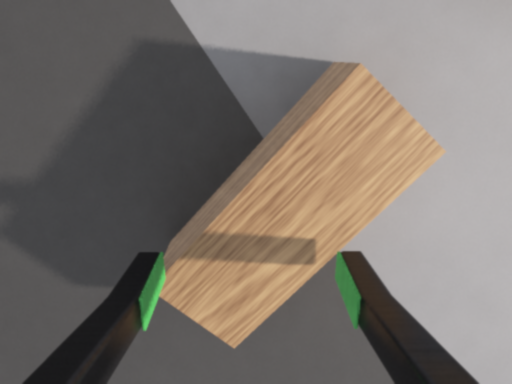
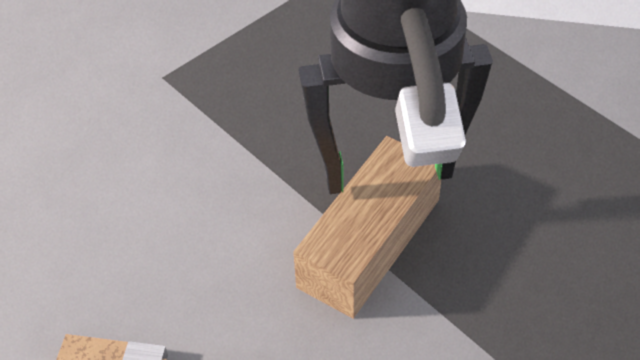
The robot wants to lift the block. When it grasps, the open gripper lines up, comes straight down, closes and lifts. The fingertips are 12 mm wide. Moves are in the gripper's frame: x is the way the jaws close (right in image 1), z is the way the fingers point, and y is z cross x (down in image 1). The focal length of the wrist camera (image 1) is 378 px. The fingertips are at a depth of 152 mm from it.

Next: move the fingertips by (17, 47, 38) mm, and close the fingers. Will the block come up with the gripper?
No.
